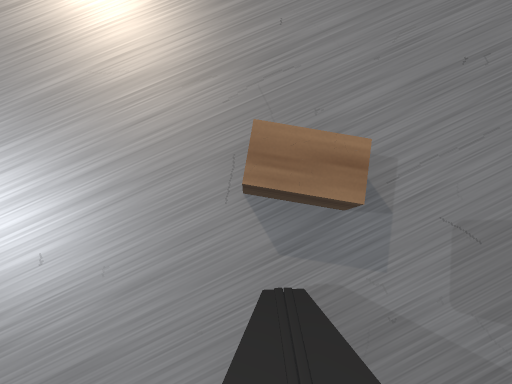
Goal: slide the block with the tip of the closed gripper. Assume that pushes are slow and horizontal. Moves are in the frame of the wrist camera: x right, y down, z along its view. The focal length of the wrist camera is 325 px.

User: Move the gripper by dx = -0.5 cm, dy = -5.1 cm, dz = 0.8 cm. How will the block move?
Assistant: It slides, and turns clockwise by about 50° (seen from above).
